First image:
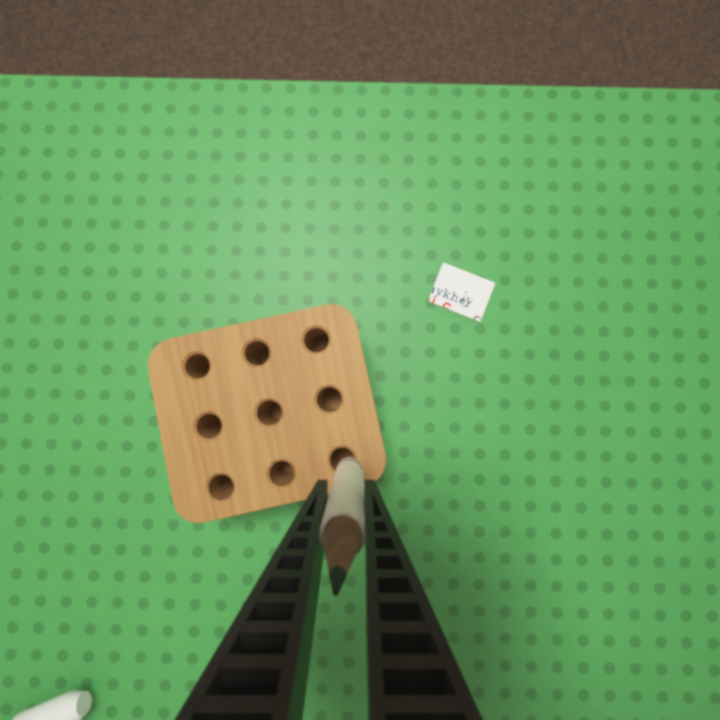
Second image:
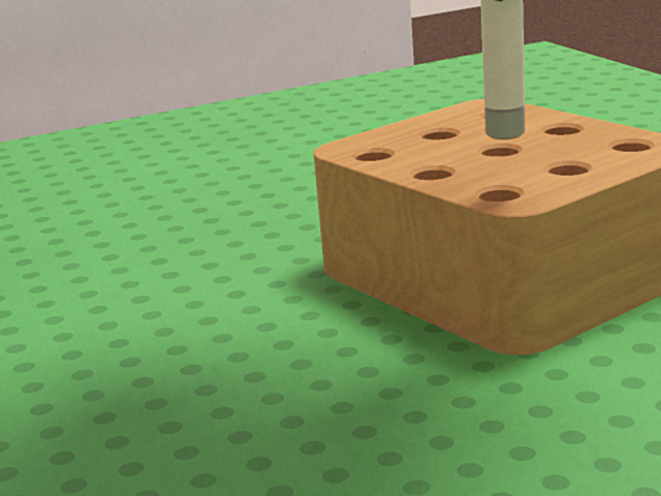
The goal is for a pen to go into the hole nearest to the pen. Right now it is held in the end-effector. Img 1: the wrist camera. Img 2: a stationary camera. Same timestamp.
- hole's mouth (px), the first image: (342, 460)
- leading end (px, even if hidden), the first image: (349, 470)
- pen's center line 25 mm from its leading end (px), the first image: (347, 487)
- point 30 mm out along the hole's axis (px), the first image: (338, 477)
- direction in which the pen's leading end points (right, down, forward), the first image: [0.00, 0.06, 1.00]
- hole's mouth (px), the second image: (499, 193)
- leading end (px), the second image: (505, 135)
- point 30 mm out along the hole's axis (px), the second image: (496, 89)
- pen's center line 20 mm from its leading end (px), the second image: (503, 63)
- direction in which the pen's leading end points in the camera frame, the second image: [0.08, 0.92, 0.38]
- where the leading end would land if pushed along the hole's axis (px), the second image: (507, 196)
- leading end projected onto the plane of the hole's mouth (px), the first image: (350, 460)

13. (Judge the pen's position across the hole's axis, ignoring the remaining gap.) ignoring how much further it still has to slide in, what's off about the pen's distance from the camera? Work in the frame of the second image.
it's too close
